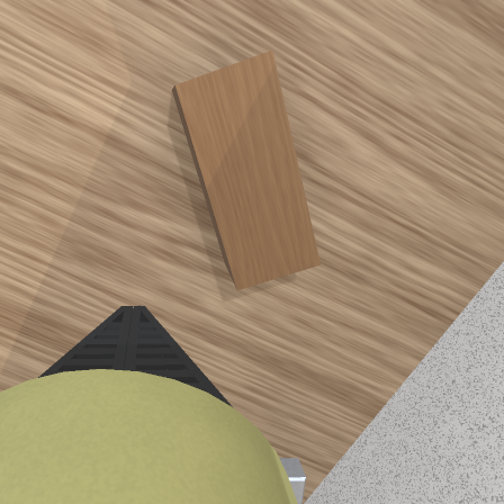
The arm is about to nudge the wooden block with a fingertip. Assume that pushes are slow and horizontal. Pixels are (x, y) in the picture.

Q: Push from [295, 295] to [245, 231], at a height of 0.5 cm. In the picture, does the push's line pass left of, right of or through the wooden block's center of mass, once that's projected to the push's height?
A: Left of it

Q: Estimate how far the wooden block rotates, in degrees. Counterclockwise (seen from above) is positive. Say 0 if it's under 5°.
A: -15
